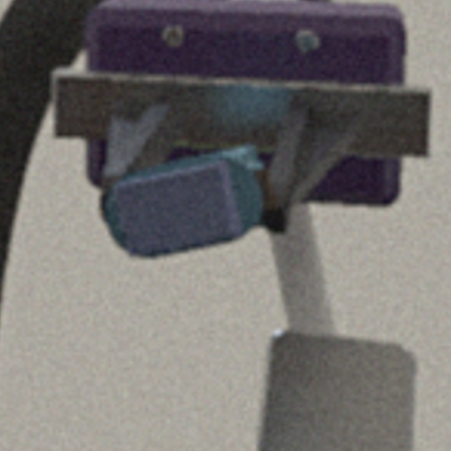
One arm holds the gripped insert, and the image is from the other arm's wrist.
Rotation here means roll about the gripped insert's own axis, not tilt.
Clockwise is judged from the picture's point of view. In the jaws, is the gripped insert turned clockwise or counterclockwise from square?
Counterclockwise

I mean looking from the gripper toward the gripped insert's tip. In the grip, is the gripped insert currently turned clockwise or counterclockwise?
Clockwise

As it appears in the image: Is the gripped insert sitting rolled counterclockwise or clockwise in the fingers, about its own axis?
Counterclockwise
